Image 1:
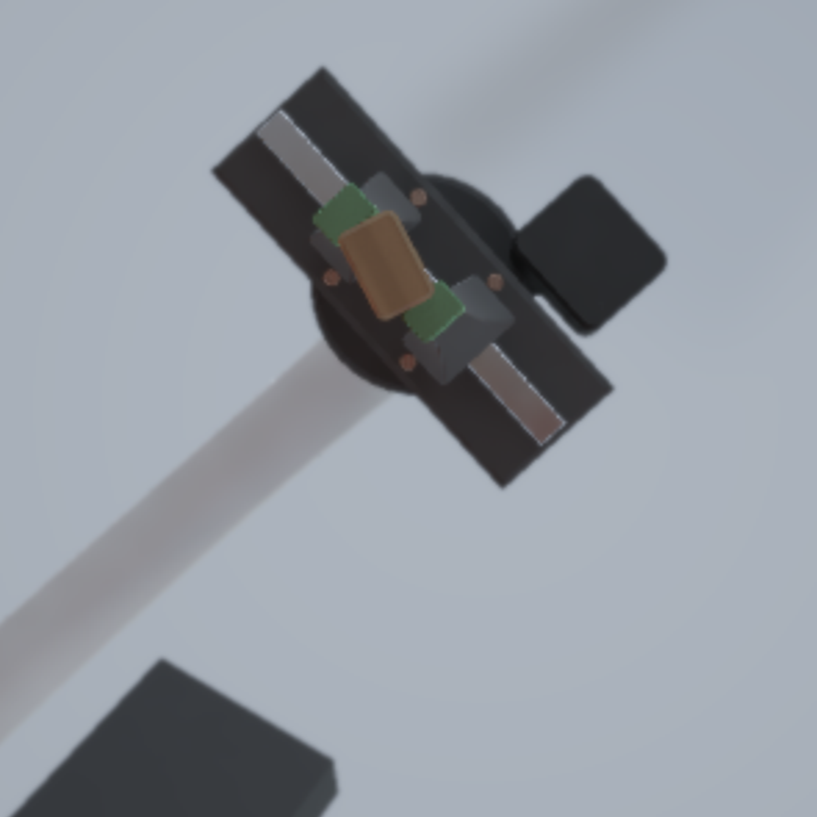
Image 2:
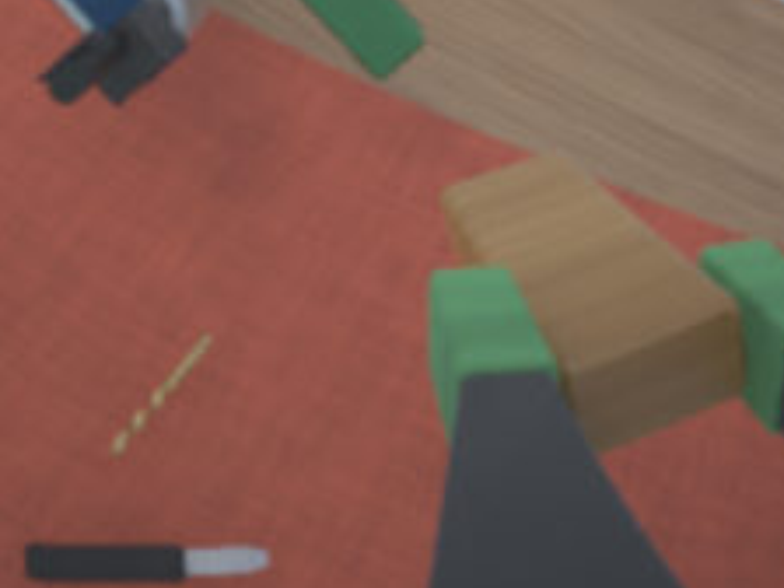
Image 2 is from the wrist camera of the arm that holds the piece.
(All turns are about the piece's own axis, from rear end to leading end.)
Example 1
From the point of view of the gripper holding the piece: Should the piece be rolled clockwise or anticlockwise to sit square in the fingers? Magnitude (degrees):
clockwise, 15 deg
